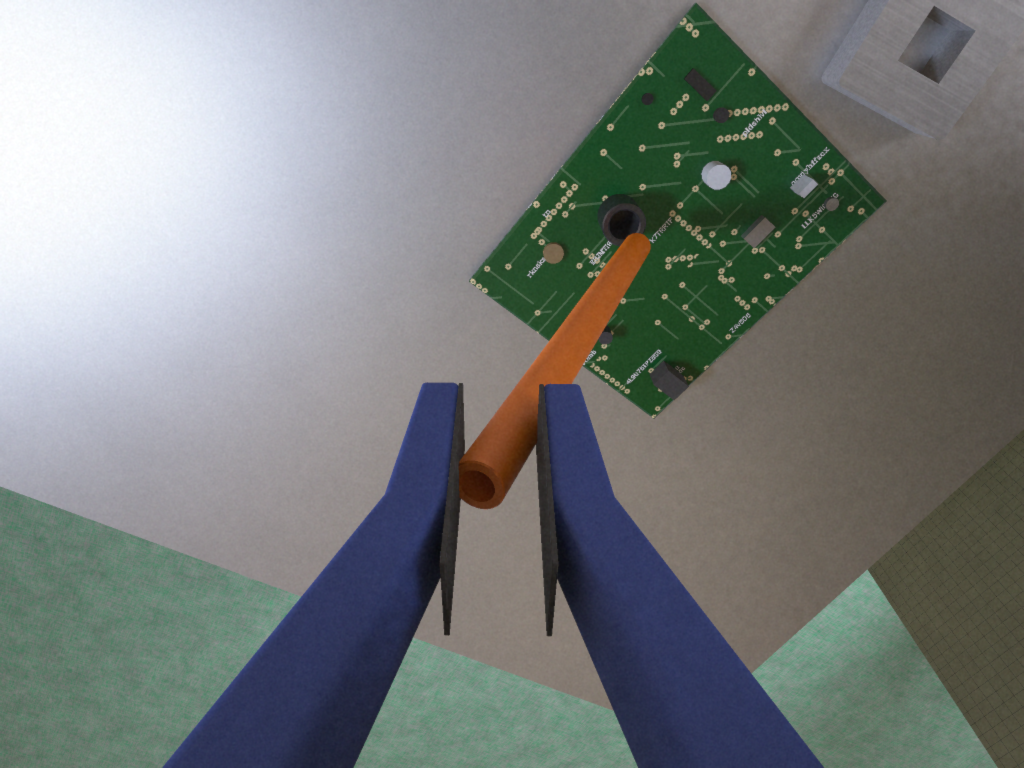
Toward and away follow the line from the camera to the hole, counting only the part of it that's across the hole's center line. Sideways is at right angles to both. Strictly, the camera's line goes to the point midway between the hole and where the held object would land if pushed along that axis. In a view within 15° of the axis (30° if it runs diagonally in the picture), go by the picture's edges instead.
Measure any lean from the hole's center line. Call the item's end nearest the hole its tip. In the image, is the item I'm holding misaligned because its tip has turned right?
Yes
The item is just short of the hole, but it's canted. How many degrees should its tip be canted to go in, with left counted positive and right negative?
+16°
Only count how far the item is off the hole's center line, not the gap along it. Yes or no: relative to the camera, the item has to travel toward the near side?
Yes
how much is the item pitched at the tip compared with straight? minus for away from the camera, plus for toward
-12°
